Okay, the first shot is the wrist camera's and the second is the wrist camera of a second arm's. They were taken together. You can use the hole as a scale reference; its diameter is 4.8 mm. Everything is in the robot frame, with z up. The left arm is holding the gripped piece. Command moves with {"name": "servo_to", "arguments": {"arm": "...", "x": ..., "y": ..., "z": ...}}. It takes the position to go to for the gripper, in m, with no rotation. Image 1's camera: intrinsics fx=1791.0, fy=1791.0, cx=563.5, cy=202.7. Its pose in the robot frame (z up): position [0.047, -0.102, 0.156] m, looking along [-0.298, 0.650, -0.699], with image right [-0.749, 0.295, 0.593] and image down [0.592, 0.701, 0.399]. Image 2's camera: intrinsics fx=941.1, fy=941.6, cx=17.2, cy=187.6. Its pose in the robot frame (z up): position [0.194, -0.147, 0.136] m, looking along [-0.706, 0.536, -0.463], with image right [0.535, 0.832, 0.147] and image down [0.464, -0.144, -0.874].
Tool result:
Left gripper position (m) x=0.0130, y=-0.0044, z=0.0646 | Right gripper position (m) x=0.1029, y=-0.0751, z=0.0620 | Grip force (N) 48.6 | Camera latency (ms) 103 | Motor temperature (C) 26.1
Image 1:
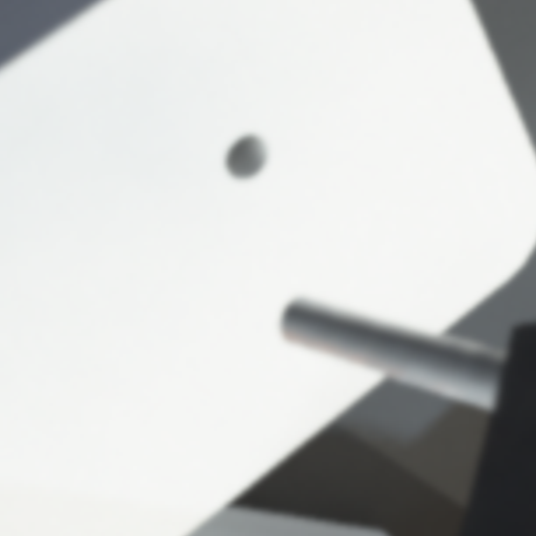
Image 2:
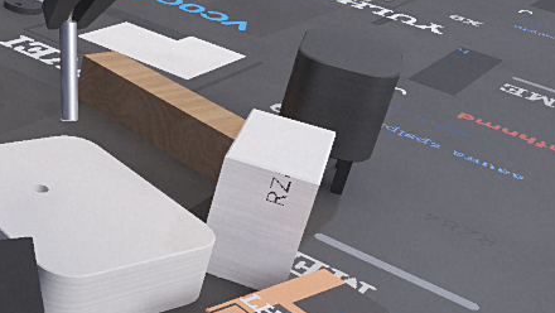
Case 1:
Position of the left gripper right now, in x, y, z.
x=0.0130, y=-0.0044, z=0.0646

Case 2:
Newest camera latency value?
103 ms

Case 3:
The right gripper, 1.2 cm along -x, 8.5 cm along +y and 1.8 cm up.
{"name": "servo_to", "arguments": {"arm": "right", "x": 0.0909, "y": 0.0099, "z": 0.0800}}
